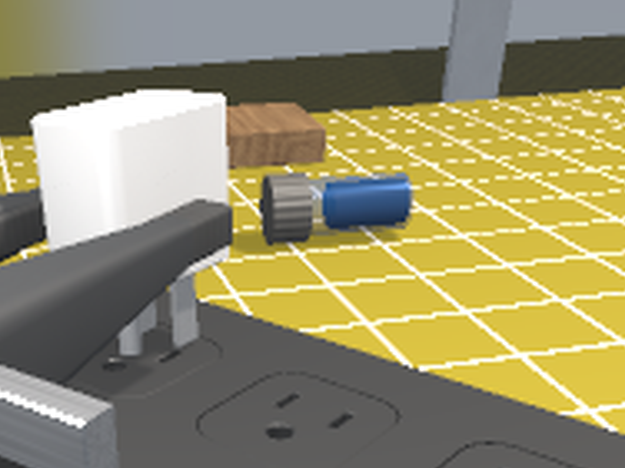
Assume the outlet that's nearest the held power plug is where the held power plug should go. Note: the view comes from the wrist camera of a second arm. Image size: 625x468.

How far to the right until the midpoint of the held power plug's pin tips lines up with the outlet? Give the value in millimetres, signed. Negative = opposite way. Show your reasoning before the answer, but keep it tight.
Lower end at (149, 344), outlet at (133, 355)
Gap along the axis ≈ 0.5 mm
Pushed straight in, it lands at (149, 346)
Its miss has a component of 17.1 px to the right
Scale that way ≈ 4.49 px/mm
Offset = 17.1 / 4.49 = 3.8 mm
Answer: -3.8

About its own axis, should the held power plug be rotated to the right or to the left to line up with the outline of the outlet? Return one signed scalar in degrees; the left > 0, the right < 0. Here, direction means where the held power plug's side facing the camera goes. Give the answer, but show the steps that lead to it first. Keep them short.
Across its lower end, its midline runs from (123, 357) to (174, 332)
Matched to the outlet, that would run from (124, 357) to (174, 332)
So it's rolled about 0°
Answer: 0

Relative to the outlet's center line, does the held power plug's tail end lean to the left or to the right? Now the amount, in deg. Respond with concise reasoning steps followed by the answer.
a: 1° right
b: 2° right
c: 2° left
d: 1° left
Lower end at (149, 344)
50 mm back along its center line: (130, 107)
If it were straight, that would be at (138, 108)
The difference has a component of 8.2 px to the left
At about 5.15 px/mm, that's 8.2 / 5.15 = 1.6 mm
Its tail end leans asin(1.6 / 50) = 2° that way, so its lower end points to the right
Answer: c

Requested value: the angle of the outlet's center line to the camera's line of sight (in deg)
64°

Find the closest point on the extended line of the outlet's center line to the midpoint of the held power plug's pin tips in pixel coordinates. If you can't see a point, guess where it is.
(133, 353)
